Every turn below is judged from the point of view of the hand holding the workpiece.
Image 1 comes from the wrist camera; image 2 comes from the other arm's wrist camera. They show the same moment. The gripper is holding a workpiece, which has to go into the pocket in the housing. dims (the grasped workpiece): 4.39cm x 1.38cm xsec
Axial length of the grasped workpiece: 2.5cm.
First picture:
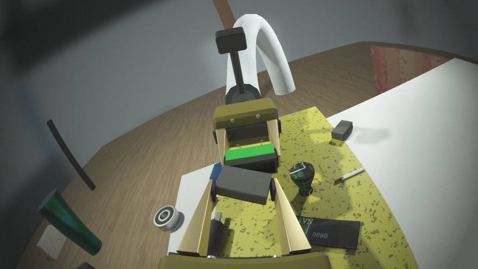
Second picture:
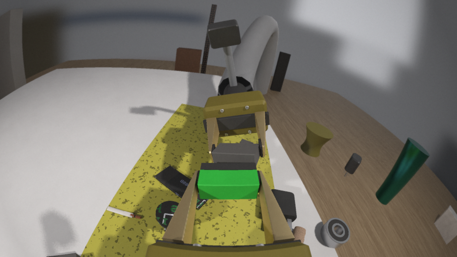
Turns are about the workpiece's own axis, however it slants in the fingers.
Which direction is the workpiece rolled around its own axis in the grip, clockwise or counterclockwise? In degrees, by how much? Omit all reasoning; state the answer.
2° counterclockwise
